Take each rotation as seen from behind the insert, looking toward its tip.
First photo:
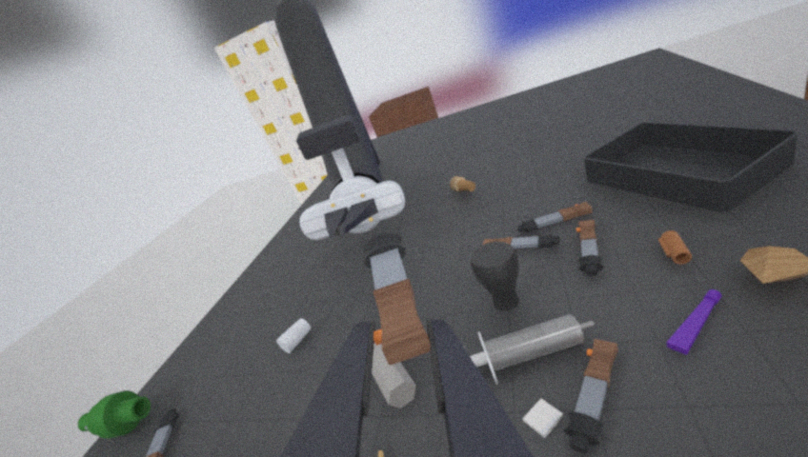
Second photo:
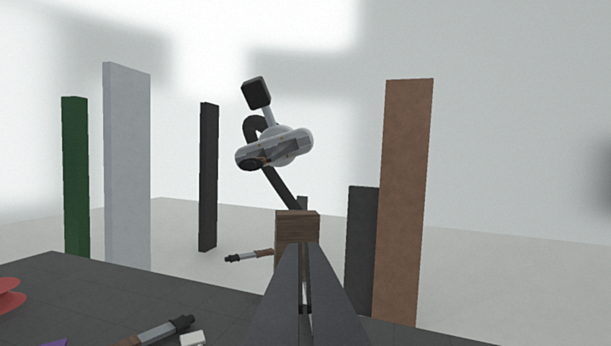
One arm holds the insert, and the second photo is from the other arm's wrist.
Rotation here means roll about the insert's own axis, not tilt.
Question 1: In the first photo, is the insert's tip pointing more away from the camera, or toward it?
Away
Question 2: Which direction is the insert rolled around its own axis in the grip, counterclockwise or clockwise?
Counterclockwise
